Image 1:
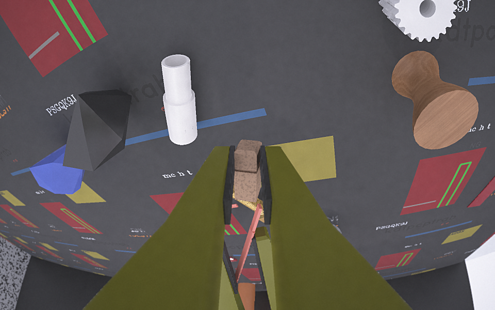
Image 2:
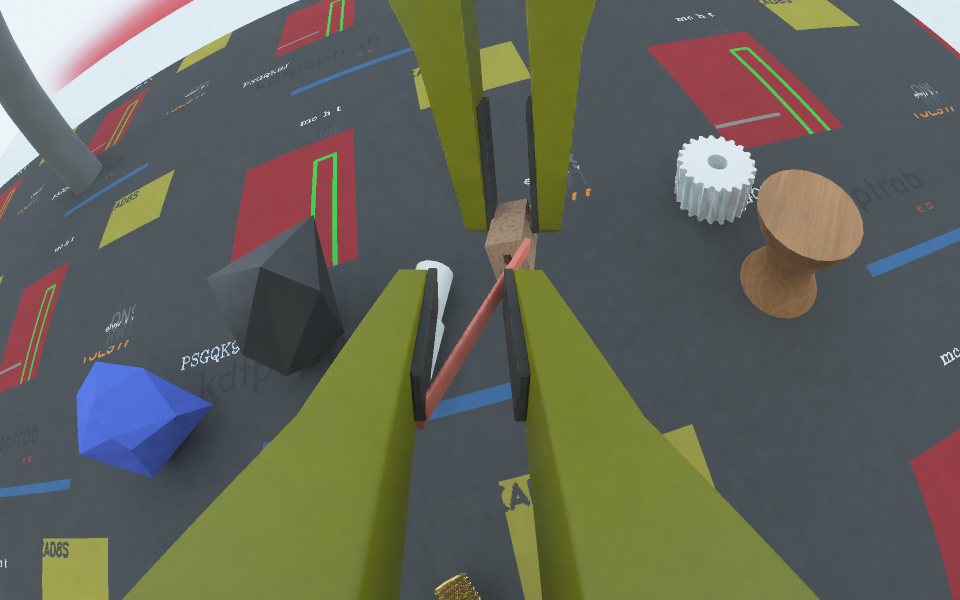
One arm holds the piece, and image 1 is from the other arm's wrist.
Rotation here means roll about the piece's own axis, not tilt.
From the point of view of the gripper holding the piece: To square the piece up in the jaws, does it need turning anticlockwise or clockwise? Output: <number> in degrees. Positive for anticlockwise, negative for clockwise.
3.6
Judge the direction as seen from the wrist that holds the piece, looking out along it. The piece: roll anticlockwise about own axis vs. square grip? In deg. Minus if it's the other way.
-3.6
